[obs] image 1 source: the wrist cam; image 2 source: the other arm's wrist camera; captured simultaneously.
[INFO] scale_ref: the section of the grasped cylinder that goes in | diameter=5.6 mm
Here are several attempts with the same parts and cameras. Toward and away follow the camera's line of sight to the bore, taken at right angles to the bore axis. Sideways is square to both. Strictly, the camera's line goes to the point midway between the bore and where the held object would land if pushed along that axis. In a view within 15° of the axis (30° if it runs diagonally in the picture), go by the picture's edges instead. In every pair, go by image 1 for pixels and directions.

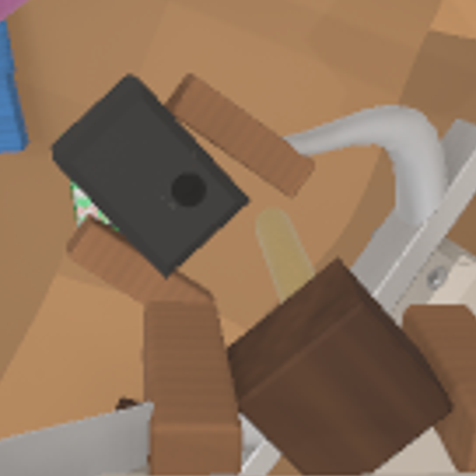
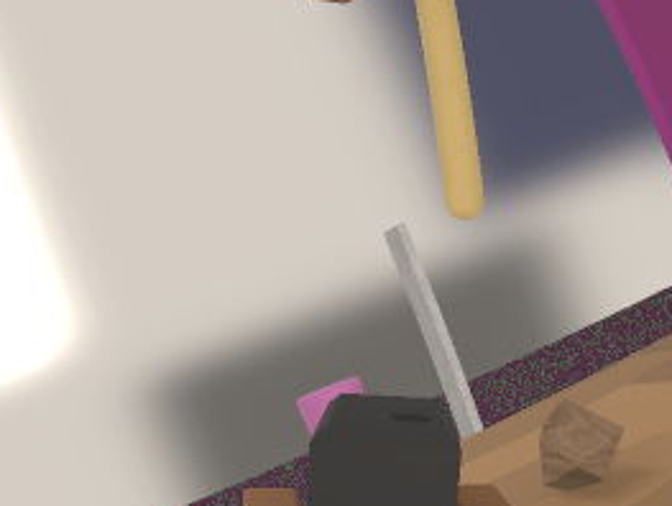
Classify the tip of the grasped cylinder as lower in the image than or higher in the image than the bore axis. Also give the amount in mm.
0.1 mm higher
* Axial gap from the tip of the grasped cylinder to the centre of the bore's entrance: 29.8 mm

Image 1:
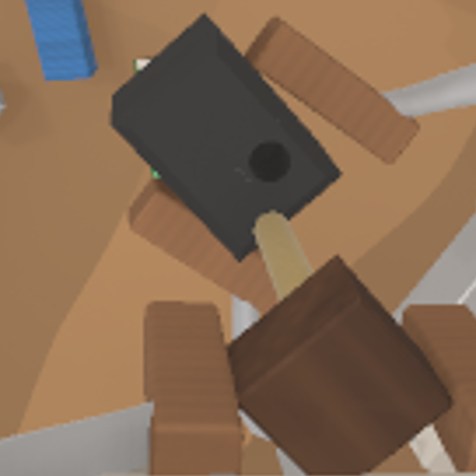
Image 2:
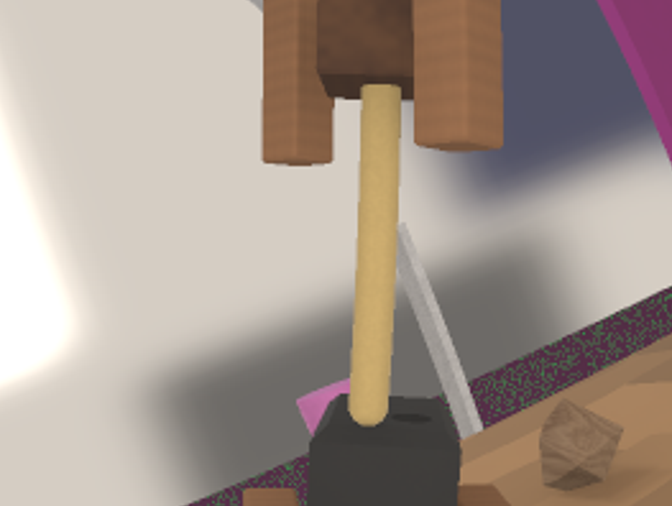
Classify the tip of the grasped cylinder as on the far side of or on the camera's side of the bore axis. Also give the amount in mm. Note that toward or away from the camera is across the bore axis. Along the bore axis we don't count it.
9.3 mm to the far side
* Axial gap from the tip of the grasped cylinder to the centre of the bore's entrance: 0.2 mm

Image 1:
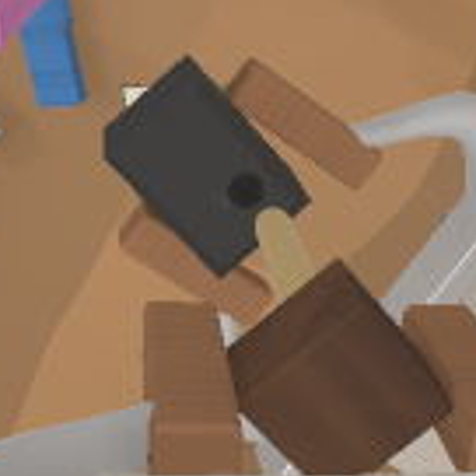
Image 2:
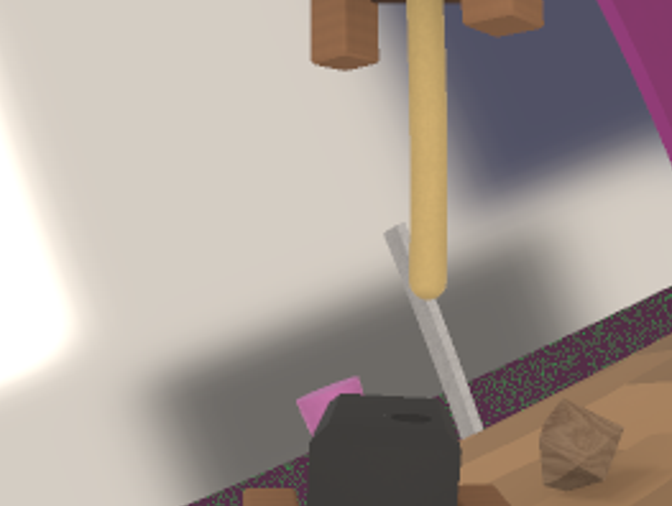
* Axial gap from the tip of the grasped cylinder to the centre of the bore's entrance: 18.0 mm

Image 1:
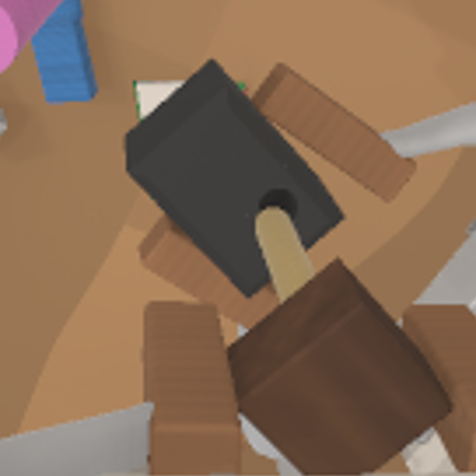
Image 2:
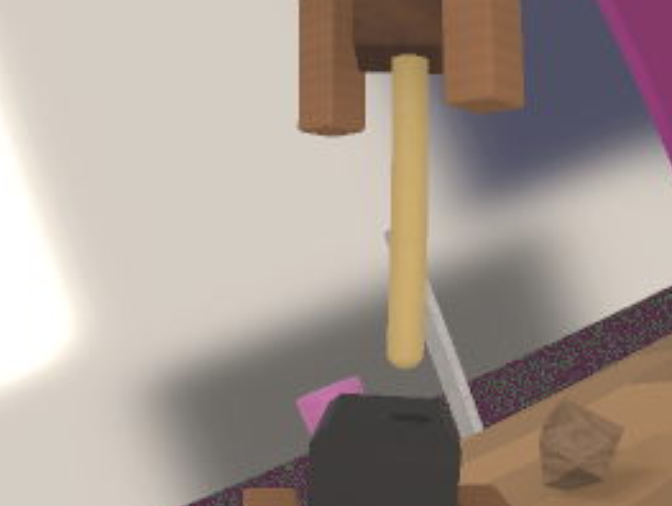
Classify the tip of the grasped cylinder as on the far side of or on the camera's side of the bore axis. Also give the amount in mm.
1.4 mm to the camera's side
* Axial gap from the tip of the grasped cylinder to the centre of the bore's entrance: 7.2 mm
